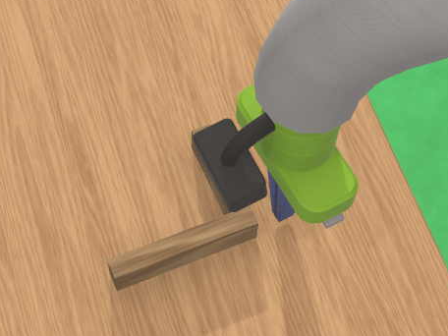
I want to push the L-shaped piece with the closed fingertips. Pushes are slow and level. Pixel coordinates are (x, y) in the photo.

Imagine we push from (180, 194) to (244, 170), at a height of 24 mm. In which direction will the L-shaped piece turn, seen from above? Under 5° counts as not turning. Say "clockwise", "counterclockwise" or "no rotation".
clockwise
